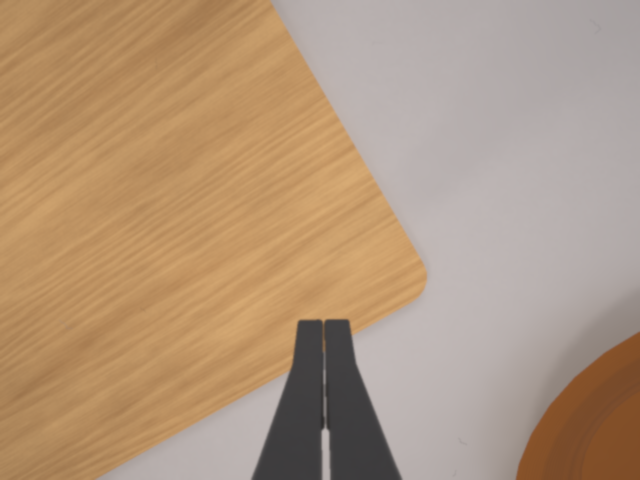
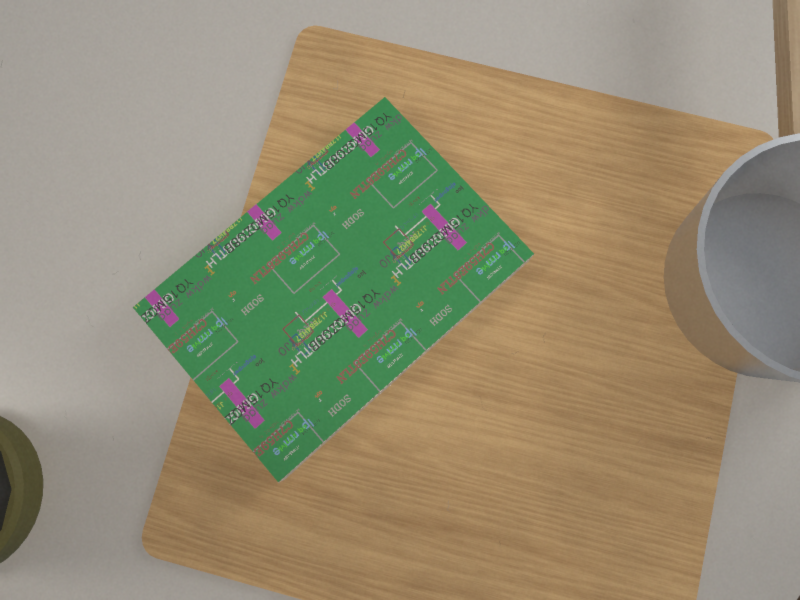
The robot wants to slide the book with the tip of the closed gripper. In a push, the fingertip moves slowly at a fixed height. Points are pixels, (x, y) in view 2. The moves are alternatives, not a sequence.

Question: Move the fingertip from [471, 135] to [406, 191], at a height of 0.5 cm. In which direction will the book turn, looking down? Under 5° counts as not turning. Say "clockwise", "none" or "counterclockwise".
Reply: none

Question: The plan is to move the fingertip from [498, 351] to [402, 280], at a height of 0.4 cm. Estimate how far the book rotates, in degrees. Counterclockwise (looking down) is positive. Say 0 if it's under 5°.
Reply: 12

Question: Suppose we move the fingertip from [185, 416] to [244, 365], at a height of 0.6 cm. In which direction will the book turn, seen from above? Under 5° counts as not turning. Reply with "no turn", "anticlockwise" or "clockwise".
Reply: no turn
